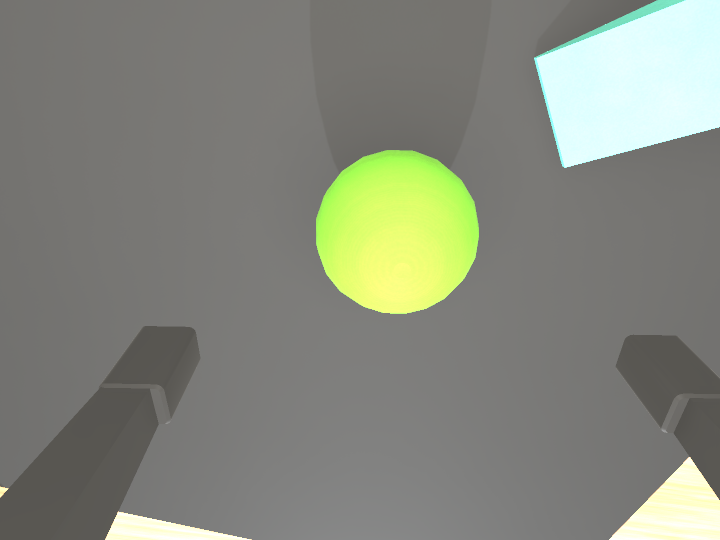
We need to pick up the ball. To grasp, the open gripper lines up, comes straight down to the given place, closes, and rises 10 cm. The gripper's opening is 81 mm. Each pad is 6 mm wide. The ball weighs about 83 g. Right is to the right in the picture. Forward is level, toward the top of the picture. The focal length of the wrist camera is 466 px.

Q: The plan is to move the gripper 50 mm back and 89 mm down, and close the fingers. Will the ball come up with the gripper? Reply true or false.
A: false
